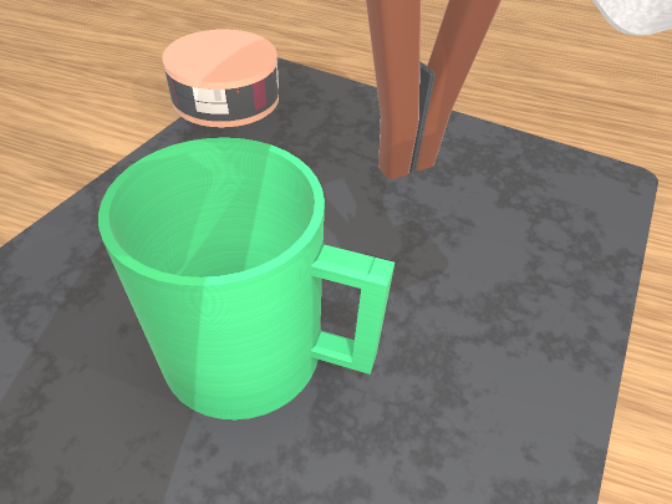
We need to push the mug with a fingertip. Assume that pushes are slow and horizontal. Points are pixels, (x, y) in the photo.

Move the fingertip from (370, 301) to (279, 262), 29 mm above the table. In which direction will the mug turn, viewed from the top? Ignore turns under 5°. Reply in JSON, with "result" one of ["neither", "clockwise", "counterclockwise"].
{"result": "counterclockwise"}
